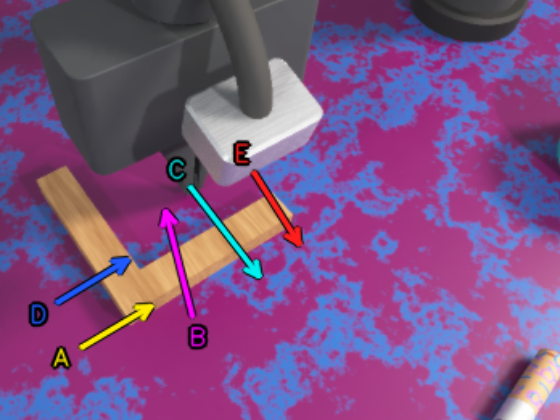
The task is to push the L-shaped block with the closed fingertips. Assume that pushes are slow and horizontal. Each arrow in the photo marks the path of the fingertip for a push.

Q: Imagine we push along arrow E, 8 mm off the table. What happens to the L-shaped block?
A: It slides, and turns clockwise by about 25° (seen from above).

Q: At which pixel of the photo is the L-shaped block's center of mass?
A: (152, 243)
